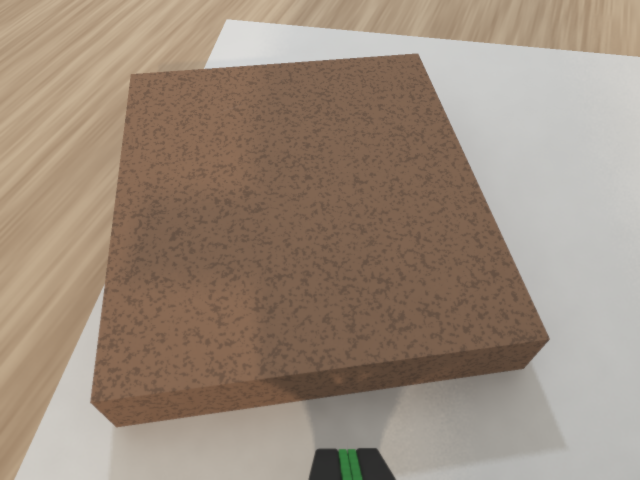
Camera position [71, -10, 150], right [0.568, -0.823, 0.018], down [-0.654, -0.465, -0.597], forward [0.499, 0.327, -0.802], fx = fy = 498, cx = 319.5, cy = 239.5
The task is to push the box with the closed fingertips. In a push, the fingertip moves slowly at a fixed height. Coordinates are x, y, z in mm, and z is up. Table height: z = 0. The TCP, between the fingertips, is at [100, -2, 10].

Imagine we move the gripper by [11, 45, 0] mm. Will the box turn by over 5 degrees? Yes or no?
Yes
